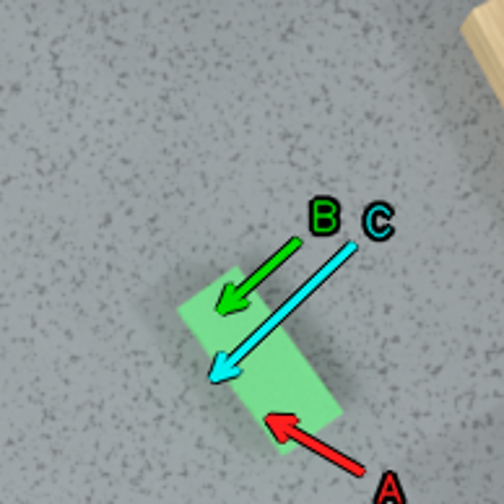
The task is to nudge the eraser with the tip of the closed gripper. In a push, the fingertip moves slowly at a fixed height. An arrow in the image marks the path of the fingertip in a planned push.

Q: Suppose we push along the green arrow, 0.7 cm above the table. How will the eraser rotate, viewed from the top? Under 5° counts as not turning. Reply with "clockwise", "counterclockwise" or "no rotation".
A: counterclockwise
